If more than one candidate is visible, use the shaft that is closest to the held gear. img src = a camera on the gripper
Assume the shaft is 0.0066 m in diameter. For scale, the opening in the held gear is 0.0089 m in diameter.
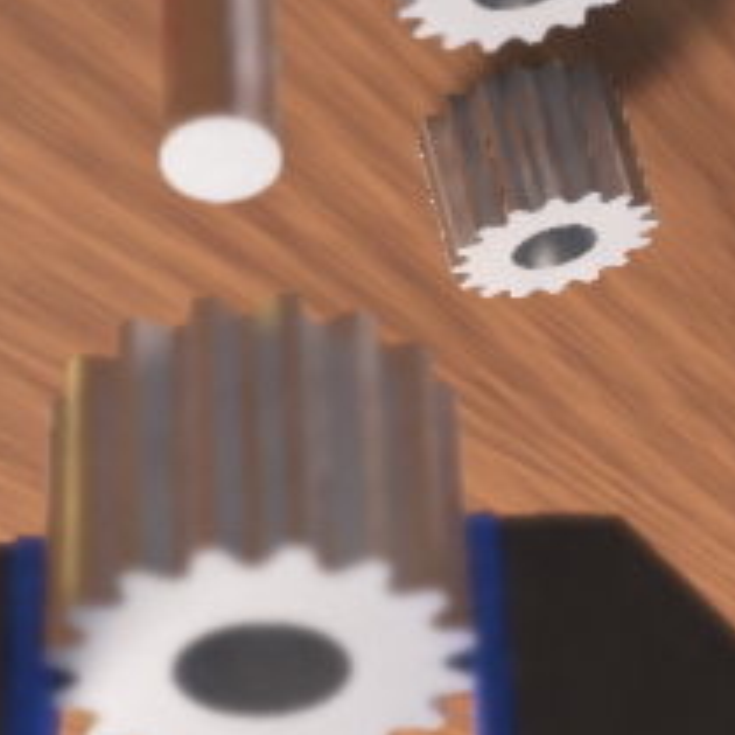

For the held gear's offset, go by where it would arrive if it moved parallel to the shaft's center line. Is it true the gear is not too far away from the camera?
Yes
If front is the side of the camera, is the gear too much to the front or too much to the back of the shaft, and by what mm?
Too much to the front, 0.9 mm.
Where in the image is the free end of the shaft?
[220, 160]
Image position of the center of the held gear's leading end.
[254, 423]
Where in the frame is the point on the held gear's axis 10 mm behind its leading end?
[259, 586]
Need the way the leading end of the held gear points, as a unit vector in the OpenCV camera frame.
[-0.05, -0.83, 0.55]
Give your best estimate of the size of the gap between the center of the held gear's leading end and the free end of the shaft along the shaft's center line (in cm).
1.90 cm
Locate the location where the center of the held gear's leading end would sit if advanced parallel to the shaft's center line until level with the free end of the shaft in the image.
[247, 148]
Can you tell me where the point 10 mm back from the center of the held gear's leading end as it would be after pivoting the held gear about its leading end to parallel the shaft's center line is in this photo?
[258, 584]
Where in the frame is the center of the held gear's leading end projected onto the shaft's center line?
[225, 434]
